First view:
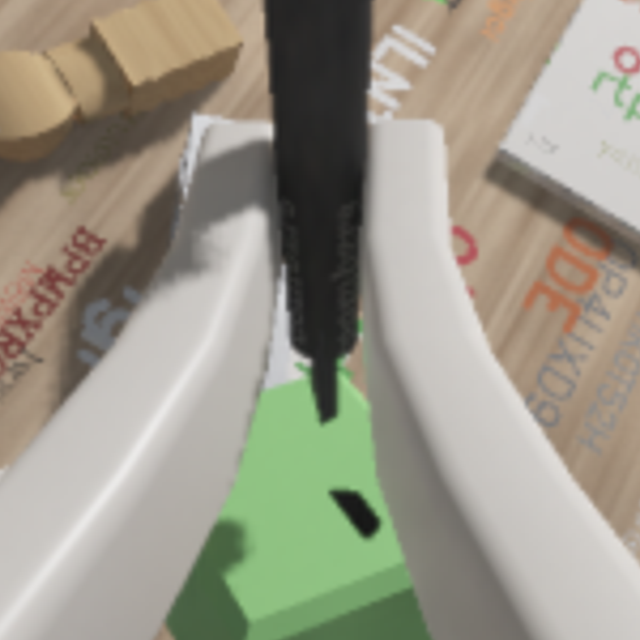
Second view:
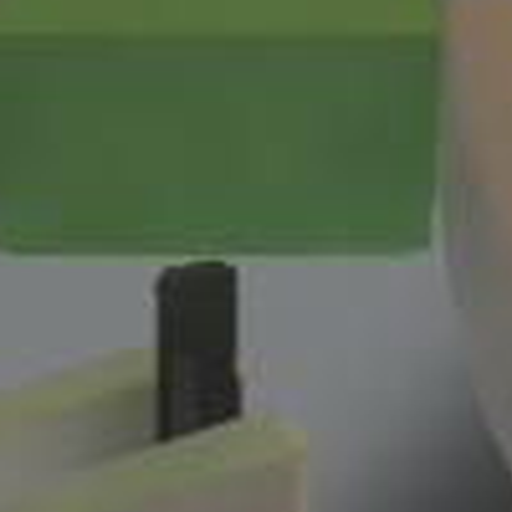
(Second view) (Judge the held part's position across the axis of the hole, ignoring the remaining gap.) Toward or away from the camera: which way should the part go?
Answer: Away from the camera

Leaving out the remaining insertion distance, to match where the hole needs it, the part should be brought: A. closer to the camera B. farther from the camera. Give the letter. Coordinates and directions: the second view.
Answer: B

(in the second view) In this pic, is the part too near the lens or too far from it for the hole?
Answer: Too near

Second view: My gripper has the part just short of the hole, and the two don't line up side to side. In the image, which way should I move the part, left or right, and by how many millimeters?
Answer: Left, 3.7 mm

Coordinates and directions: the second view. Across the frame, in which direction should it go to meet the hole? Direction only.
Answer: left

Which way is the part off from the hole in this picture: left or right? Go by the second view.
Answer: right
